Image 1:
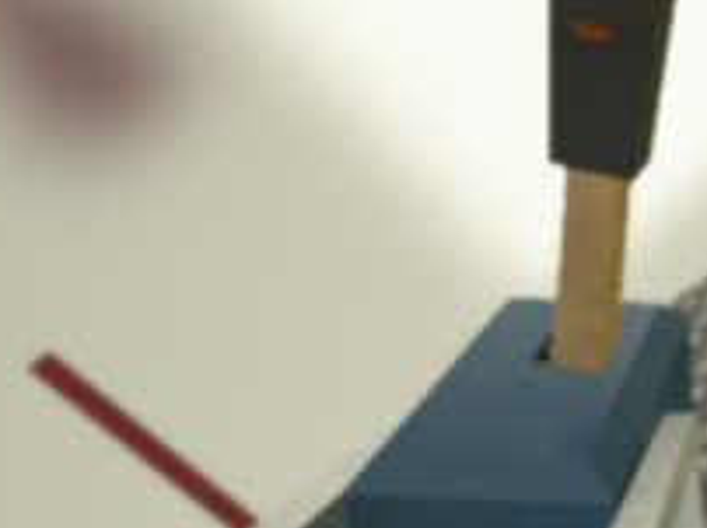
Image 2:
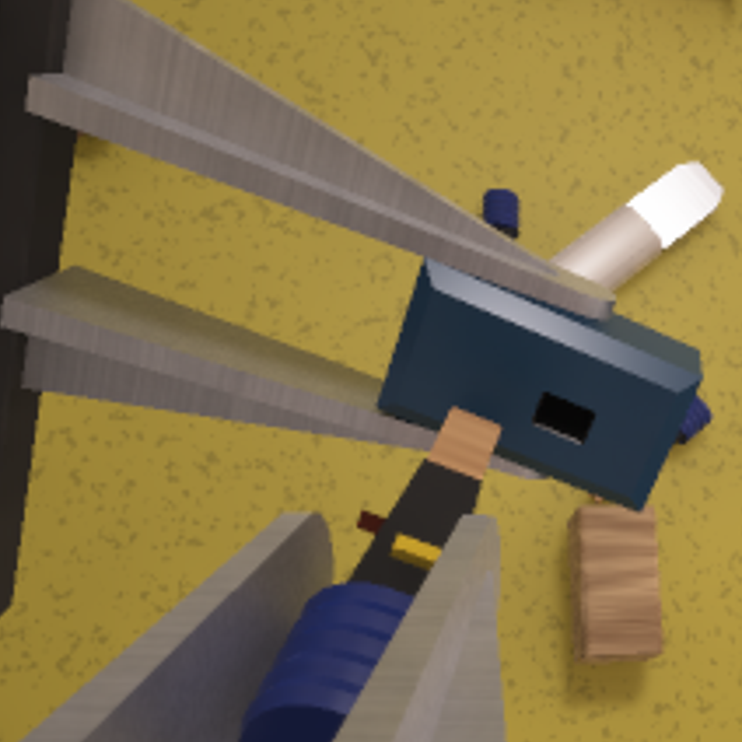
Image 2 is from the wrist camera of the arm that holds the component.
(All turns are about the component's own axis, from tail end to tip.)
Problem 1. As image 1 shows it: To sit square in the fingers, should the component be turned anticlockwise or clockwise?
anticlockwise

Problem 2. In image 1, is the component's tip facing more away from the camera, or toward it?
away

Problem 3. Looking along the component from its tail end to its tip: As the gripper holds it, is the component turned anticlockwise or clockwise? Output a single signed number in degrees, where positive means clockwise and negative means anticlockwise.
22
